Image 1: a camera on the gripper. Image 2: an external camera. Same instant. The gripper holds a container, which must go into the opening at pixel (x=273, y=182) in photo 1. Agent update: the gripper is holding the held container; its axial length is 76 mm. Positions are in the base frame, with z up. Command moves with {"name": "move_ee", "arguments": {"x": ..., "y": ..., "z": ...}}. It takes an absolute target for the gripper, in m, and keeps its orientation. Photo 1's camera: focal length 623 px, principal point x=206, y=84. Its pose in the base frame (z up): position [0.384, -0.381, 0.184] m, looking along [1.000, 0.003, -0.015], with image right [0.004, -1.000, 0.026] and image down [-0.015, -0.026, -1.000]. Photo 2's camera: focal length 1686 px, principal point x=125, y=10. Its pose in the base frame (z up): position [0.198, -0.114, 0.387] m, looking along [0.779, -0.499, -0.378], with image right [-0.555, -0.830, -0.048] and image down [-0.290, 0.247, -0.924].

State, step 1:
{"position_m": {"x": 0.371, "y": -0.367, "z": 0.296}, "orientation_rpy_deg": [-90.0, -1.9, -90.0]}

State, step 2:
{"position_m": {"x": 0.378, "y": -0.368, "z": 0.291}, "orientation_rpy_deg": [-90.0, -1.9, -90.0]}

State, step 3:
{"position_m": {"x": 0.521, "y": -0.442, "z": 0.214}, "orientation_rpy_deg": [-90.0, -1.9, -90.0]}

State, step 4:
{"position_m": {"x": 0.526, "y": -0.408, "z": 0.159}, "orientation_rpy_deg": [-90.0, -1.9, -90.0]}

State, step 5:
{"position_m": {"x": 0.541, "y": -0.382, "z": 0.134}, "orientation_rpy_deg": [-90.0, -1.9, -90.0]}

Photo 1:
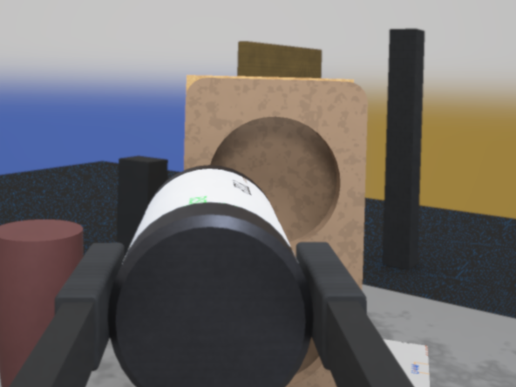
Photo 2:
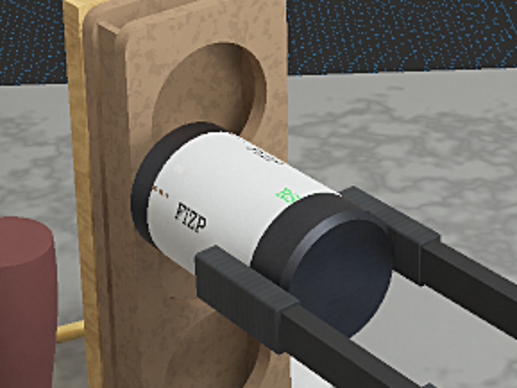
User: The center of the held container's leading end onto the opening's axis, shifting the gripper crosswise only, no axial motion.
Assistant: {"name": "move_ee", "arguments": {"x": 0.541, "y": -0.404, "z": 0.147}}
